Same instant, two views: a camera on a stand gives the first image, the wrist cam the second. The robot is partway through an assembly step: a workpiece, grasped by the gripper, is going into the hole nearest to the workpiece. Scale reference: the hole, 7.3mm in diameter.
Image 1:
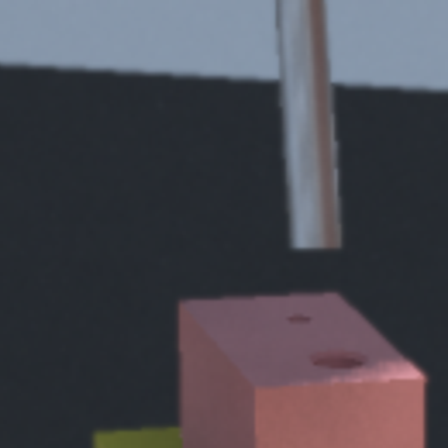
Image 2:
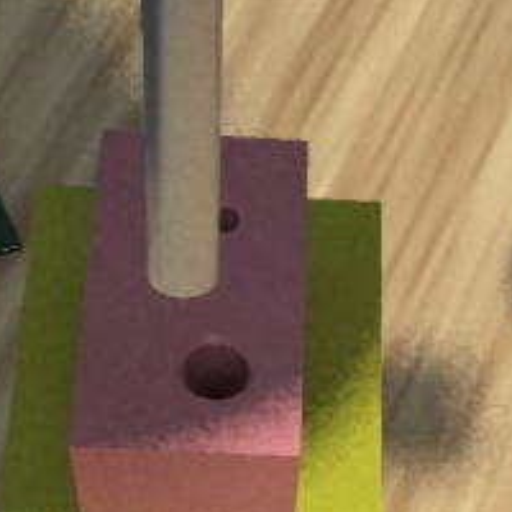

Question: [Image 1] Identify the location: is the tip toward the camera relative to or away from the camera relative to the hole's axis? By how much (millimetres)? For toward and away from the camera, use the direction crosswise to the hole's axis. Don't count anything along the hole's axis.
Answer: toward, 1 mm

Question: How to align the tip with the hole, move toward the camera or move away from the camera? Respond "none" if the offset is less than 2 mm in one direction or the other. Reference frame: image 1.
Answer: none

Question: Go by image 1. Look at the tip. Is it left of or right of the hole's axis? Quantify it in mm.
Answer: left, 3 mm

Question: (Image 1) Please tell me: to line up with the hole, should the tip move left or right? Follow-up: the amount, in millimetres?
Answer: right, 3 mm

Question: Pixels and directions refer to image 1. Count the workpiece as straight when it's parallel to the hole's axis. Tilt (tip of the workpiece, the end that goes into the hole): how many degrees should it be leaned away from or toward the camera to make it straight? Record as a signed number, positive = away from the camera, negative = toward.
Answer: 14°

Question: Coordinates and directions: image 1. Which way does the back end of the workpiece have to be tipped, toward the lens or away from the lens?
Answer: Toward the lens
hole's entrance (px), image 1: [338, 359]
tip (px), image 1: [316, 247]
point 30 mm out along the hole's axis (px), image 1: [339, 150]
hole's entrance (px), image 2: [216, 367]
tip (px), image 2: [182, 274]
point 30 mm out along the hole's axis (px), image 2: [215, 184]
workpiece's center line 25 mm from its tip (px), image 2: [182, 47]
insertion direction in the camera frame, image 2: [-0.06, 0.45, 0.89]
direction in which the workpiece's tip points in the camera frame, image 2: [-0.07, 0.65, 0.75]
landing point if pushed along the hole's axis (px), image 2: [186, 366]
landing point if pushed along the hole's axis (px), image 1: [316, 360]

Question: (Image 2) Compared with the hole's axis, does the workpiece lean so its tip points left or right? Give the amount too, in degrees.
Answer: left, 1°
